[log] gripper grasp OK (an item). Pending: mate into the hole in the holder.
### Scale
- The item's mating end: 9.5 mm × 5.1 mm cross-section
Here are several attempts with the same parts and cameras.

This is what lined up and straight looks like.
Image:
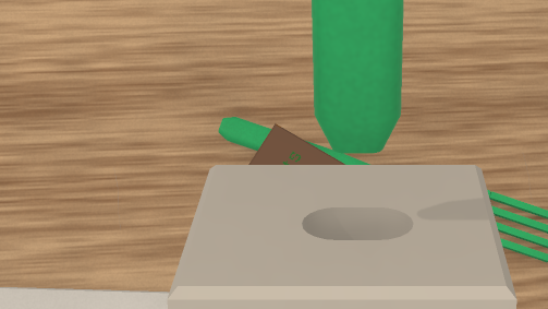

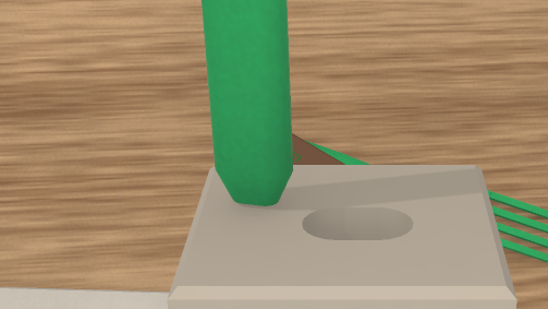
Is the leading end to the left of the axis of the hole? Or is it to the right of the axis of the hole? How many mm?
Left, 11.9 mm
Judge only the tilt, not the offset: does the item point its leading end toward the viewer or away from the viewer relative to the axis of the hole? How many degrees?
0 degrees
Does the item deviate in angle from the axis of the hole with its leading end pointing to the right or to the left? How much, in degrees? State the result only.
0 degrees
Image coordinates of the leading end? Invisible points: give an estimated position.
(255, 199)
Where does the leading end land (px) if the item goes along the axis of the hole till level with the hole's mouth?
(256, 203)
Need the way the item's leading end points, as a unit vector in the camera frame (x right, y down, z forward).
[0.00, 0.86, 0.51]
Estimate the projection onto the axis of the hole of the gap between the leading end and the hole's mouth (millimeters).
0.5 mm

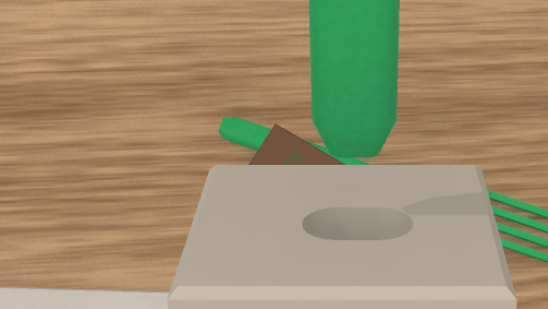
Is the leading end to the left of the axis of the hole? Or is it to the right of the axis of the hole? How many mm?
Left, 0.4 mm
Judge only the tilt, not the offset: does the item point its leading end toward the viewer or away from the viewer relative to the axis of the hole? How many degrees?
0 degrees
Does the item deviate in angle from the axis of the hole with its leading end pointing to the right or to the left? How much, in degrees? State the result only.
0 degrees
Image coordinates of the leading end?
(354, 152)
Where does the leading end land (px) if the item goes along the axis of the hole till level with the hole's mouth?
(354, 217)
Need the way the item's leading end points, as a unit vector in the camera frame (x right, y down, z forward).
[0.00, 0.86, 0.52]
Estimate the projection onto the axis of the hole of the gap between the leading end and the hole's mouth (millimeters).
8.1 mm

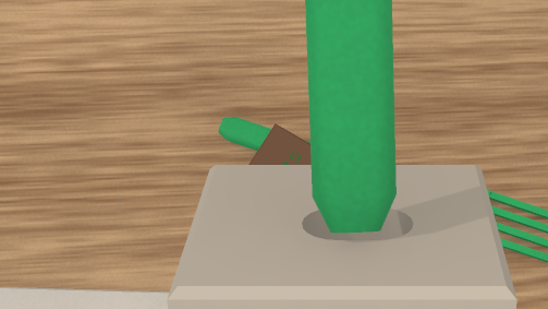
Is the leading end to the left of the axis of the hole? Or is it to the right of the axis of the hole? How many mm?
Left, 0.2 mm
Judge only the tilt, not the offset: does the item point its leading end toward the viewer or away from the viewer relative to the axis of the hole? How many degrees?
Toward, 22 degrees
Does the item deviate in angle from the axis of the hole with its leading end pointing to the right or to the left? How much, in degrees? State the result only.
Right, 2 degrees
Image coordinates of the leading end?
(355, 231)
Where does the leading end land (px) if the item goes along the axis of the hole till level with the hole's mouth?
(355, 237)
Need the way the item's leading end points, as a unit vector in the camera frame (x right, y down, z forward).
[0.03, 0.99, 0.16]
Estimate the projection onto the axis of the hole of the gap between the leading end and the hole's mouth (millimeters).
0.7 mm

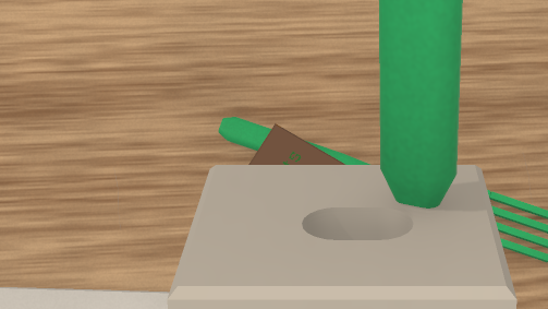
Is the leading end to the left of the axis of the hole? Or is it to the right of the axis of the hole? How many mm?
Right, 7.1 mm
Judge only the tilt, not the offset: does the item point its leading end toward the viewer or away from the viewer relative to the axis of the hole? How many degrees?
0 degrees
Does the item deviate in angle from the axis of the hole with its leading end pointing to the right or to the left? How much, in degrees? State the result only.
Right, 1 degree
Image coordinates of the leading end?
(417, 200)
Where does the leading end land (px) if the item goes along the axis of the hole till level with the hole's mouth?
(417, 202)
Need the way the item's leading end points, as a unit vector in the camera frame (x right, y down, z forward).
[0.02, 0.86, 0.51]
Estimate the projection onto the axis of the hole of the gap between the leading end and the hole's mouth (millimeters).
0.2 mm
